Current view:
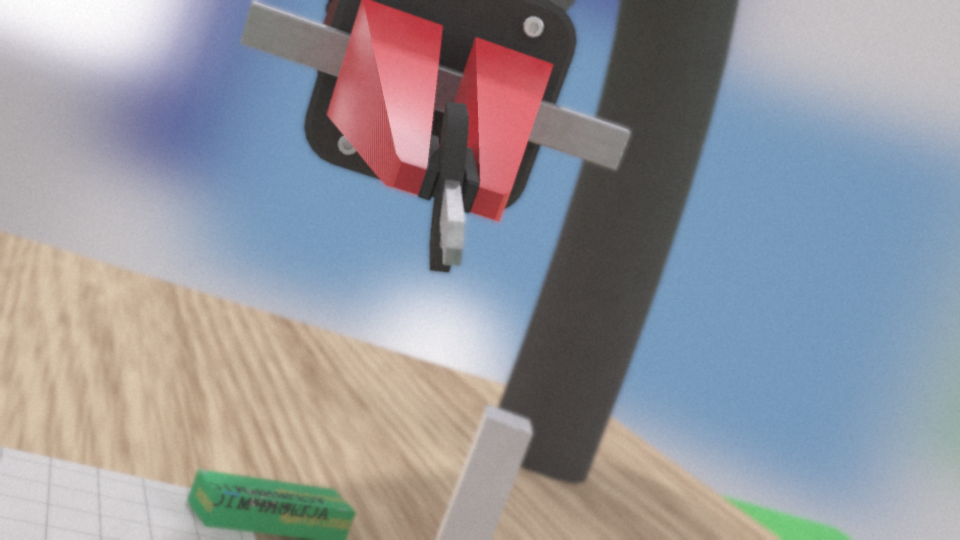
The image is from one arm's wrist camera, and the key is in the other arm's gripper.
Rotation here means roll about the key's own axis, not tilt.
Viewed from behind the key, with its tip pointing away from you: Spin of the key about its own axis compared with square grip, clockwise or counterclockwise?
clockwise
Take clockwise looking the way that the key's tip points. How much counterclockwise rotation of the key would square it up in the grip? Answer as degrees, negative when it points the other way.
+12
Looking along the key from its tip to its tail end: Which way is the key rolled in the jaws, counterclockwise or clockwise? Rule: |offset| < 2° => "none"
counterclockwise
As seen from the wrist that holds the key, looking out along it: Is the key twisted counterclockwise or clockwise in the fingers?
clockwise
